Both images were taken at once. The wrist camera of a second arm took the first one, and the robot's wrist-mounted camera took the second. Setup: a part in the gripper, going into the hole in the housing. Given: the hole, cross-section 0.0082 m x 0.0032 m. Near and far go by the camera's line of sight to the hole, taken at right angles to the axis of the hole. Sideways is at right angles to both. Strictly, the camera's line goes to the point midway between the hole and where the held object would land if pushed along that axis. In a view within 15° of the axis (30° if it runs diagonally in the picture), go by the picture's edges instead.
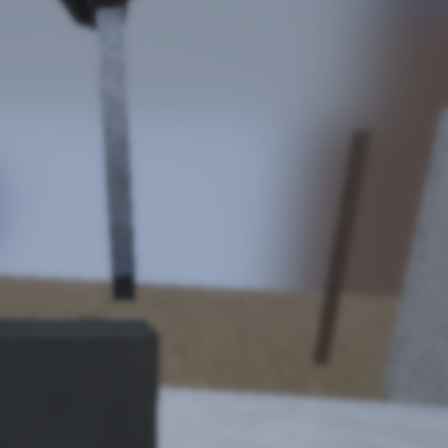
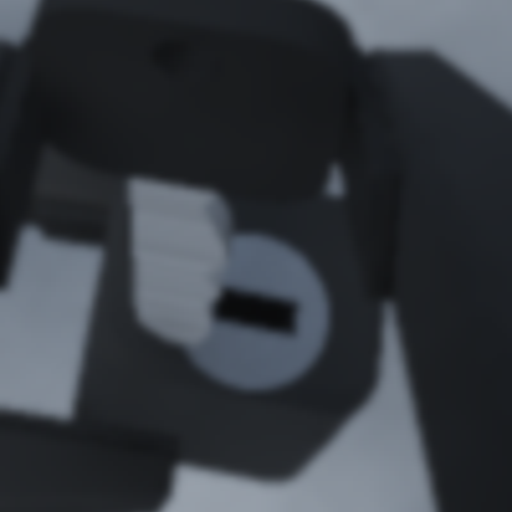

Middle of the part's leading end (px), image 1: (124, 299)
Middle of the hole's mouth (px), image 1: (90, 318)
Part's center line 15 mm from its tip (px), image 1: (116, 154)
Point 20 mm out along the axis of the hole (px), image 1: (91, 139)
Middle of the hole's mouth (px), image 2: (250, 309)
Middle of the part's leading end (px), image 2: (185, 328)
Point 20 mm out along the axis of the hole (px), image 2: (294, 225)
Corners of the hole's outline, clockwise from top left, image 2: (207, 282), (299, 301), (295, 337), (201, 318)
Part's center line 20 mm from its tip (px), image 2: (187, 218)
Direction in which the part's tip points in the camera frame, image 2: [0.00, 0.61, 0.79]
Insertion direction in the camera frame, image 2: [-0.11, 0.52, 0.84]
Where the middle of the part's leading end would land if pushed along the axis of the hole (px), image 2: (182, 336)
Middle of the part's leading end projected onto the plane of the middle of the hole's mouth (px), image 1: (123, 319)
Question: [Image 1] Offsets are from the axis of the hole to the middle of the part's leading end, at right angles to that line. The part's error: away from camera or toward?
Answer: Toward the camera.
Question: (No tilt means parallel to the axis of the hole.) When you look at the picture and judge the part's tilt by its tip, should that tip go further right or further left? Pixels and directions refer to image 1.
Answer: The tip should go further left.
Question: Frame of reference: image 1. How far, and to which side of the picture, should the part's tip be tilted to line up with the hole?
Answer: 4° to the left
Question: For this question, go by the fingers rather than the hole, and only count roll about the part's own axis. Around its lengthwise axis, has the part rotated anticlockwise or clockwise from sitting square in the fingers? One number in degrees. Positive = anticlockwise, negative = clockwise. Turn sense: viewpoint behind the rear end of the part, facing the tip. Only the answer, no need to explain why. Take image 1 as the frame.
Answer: -10
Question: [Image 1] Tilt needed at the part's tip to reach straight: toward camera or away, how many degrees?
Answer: Toward, 8°
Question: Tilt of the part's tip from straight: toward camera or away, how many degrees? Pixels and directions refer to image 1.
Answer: Away, 8°
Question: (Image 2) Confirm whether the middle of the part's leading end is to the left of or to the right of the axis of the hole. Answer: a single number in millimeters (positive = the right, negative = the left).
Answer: -4.3
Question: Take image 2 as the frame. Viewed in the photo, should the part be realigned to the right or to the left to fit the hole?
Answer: Right
